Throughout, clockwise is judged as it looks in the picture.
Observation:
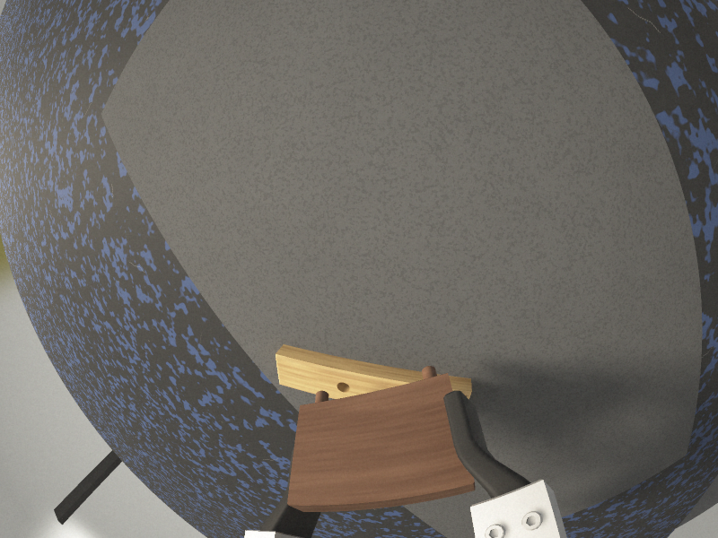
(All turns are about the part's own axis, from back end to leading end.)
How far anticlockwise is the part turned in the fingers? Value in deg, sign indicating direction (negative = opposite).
-17
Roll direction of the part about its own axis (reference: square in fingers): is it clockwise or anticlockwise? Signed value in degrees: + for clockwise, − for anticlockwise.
17
